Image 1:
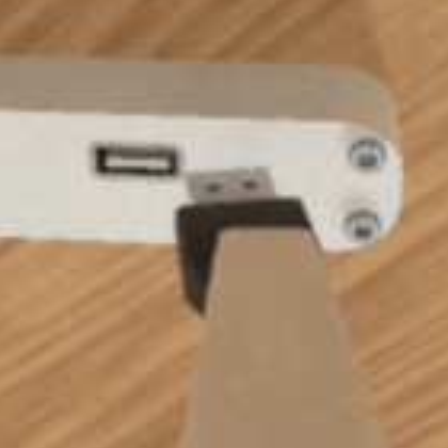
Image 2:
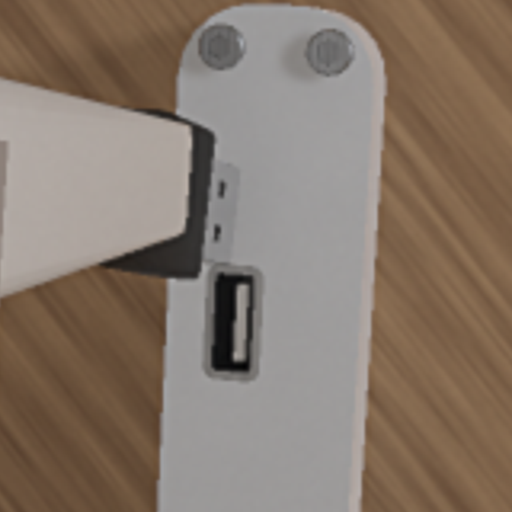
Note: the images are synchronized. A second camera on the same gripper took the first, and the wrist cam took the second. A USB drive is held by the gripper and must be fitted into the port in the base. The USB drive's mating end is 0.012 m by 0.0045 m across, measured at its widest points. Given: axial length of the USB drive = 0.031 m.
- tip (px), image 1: (227, 182)
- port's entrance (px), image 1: (136, 161)
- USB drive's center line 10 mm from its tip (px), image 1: (236, 215)
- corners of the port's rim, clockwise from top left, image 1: (94, 146), (177, 149), (178, 176), (96, 173)
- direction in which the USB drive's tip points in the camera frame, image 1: [-0.13, -0.30, 0.94]
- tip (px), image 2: (219, 215)
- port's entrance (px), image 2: (233, 323)
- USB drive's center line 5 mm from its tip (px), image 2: (204, 210)
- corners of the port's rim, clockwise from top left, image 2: (215, 272), (255, 275), (250, 373), (210, 370)
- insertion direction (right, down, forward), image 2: [0.22, -0.08, 0.97]
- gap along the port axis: 5.8 mm
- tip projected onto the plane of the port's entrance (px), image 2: (228, 210)
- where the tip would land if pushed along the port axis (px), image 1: (229, 158)
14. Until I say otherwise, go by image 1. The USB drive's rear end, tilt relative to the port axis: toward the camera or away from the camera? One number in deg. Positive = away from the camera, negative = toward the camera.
-13
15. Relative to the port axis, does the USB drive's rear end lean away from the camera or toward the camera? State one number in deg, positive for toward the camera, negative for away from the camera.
+13
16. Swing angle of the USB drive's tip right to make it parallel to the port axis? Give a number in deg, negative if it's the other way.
+10
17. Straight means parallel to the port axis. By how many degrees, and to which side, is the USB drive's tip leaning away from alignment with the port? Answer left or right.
10 degrees, left
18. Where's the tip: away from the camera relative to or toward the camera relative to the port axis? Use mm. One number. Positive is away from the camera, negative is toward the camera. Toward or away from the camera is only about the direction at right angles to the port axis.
-3.7
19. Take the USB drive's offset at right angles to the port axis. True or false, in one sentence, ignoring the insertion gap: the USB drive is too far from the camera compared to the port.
False, it is not too far from the camera.
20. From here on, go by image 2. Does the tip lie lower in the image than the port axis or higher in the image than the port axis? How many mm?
14.3 mm higher
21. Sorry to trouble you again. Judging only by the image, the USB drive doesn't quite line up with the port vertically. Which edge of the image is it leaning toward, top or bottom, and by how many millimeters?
Top, 14.3 mm
